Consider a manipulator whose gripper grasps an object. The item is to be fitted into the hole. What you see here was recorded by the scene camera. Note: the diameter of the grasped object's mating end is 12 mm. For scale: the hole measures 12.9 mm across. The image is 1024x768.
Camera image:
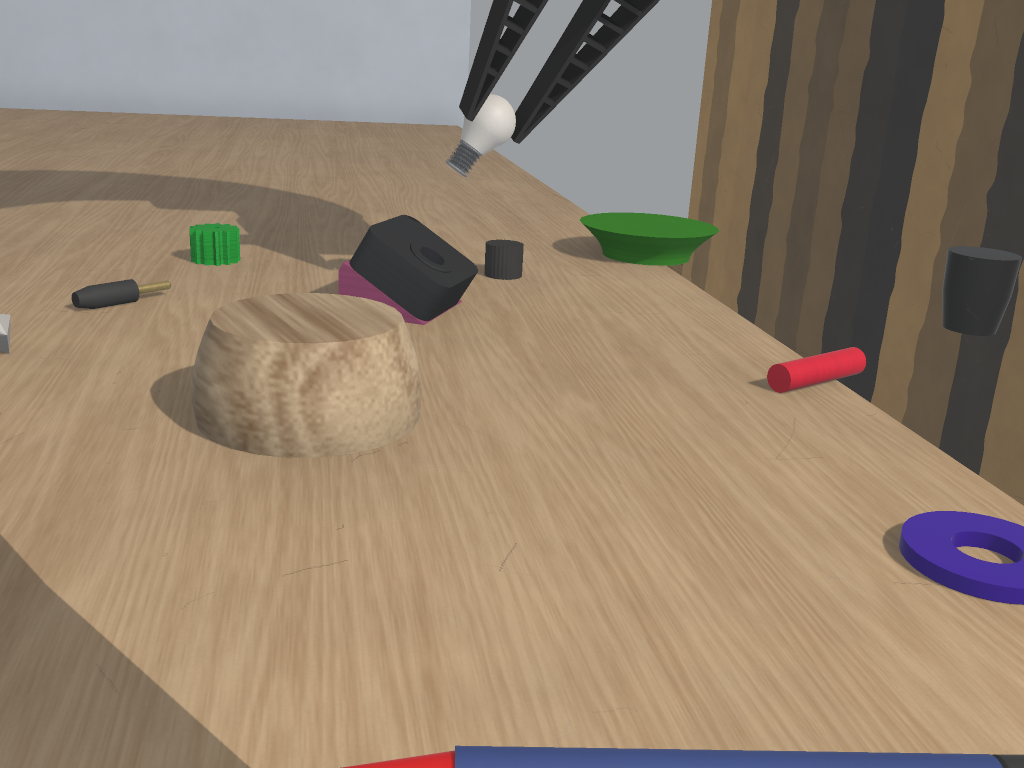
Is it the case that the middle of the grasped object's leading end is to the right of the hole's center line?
no
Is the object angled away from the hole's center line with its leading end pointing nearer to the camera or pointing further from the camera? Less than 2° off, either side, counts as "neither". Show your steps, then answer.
If it were straight, the object would be seen about 73° from end-on
It's seen about 93° from end-on
Its tail end leans 93 - 73 = 20° further from the camera, so its leading end points nearer to the camera
Answer: nearer
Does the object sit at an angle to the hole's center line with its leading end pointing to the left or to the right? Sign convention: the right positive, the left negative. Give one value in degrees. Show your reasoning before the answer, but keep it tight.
Leading end at (455, 169)
30 mm back along its center line: (495, 113)
If it were straight, that would be at (490, 112)
The difference has a component of 4.1 px to the right
At about 2.32 px/mm, that's 4.1 / 2.32 = 1.8 mm
Its tail end leans asin(1.8 / 30) = 3° that way, so its leading end points to the left
Answer: -3
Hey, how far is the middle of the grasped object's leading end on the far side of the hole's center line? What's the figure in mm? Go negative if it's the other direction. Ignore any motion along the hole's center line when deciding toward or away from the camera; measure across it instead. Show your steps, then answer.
Leading end at (455, 169), hole at (432, 255)
Gap along the axis ≈ 33.7 mm
Pushed straight in, it lands at (418, 230)
Its miss has a component of 13.8 px further from the camera
Scale that way ≈ 0.8 px/mm
Offset = 13.8 / 0.8 = 17.2 mm
Answer: 17.2
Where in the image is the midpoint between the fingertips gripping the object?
(489, 125)
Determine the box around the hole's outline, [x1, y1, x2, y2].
[419, 246, 444, 264]
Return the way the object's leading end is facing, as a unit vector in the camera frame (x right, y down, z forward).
[-0.58, 0.81, 0.08]
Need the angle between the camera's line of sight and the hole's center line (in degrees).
69°
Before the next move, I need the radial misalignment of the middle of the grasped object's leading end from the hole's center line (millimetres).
20.6 mm
